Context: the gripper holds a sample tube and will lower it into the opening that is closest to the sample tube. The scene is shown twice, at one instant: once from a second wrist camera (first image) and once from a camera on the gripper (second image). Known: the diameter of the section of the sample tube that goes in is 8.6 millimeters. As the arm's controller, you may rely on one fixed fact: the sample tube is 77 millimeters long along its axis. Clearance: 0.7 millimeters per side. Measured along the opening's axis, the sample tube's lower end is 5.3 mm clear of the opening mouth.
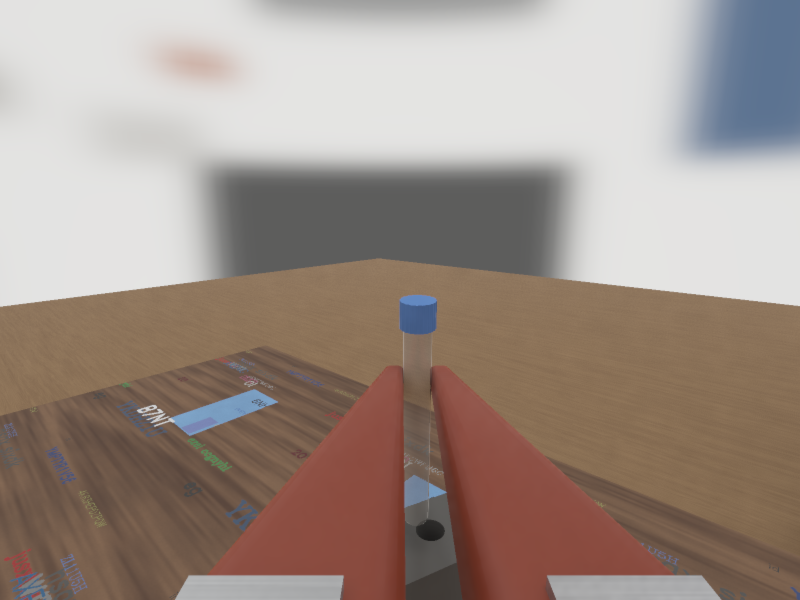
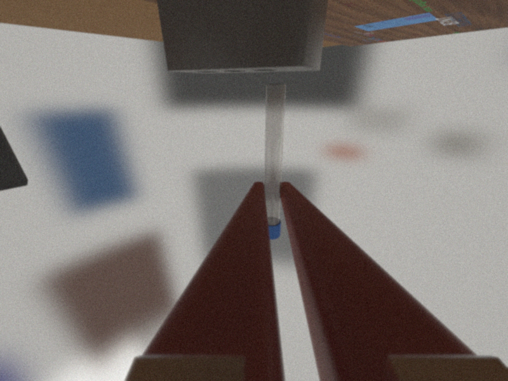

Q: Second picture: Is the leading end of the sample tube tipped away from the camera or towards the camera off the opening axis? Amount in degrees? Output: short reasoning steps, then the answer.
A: Leading end at [276, 84]
50 mm back along its center line: [272, 190]
If it were straight, that would be at [271, 187]
The difference has a component of 3.2 px towards the camera
At about 0.83 px/mm, that's 3.2 / 0.83 = 3.9 mm
Its rear end leans asin(3.9 / 50) = 4° that way, so its leading end points away from the camera
Final answer: Away, 4°
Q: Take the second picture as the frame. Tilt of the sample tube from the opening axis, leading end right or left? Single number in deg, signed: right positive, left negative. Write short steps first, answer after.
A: Leading end at [276, 84]
50 mm back along its center line: [272, 190]
If it were straight, that would be at [271, 187]
The difference has a component of 0.6 px right
At about 1.88 px/mm, that's 0.6 / 1.88 = 0.3 mm
Its rear end leans asin(0.3 / 50) = 0° that way
Final answer: 0
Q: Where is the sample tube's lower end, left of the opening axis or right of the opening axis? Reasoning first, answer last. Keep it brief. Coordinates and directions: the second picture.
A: Leading end at [276, 84], opening at [264, 70]
Gap along the axis ≈ 5.3 mm
Pushed straight in, it lands at [276, 70]
Its miss has a component of 11.9 px right
Scale that way ≈ 2.36 px/mm
Offset = 11.9 / 2.36 = 5.0 mm
Final answer: Right
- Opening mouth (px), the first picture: [430, 530]
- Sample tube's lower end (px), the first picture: [415, 516]
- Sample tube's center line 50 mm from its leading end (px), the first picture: [417, 385]
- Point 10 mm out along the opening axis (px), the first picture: [430, 504]
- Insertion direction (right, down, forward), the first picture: [0.00, 0.97, 0.23]
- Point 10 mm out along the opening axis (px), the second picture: [264, 95]
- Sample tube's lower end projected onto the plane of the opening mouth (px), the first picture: [415, 530]
